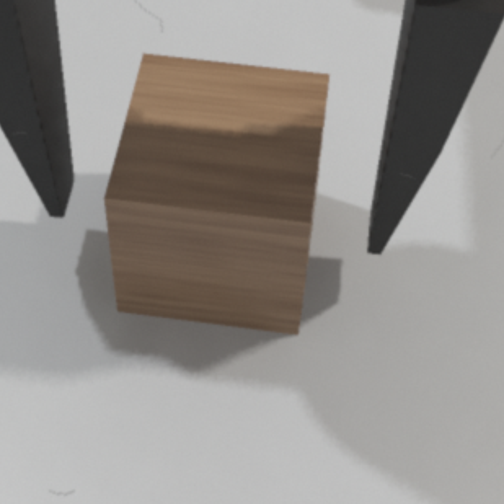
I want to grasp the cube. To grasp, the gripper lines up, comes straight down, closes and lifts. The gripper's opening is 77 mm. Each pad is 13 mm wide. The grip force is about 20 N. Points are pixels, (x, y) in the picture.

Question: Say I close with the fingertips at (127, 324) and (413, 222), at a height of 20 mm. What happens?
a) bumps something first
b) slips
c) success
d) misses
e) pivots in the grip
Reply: b
